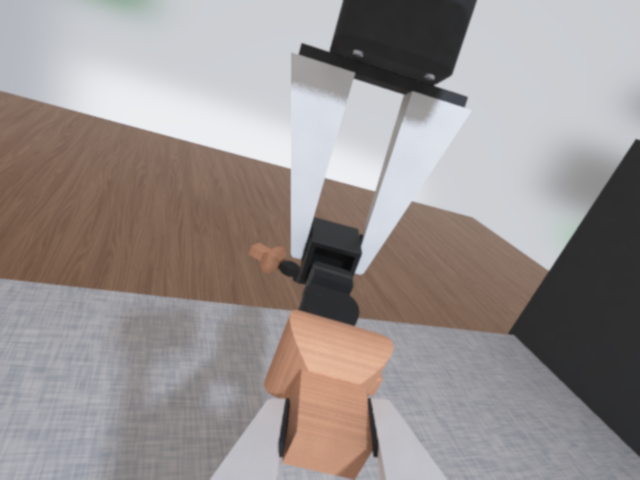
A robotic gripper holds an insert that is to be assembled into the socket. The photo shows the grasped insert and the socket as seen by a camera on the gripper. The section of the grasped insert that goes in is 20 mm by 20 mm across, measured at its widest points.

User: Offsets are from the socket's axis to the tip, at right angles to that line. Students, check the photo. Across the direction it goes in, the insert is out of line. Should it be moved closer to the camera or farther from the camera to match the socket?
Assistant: Closer

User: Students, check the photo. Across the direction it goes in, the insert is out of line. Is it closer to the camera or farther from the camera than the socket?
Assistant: Farther

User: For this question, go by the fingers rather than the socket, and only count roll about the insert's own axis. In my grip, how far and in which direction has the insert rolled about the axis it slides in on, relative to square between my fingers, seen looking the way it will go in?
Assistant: 20° clockwise

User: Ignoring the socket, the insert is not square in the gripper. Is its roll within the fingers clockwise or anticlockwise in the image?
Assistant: Clockwise

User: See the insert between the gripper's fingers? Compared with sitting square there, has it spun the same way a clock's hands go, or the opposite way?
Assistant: It has spun the same way as a clock's hands, by 20°.

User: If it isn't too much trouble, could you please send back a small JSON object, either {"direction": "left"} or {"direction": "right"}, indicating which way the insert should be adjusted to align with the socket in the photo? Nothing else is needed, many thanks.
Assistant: {"direction": "right"}

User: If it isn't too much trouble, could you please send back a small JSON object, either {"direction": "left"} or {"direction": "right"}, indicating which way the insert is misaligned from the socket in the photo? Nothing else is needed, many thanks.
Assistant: {"direction": "left"}

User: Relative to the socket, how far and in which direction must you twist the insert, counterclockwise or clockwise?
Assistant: Twist it 3° counterclockwise.
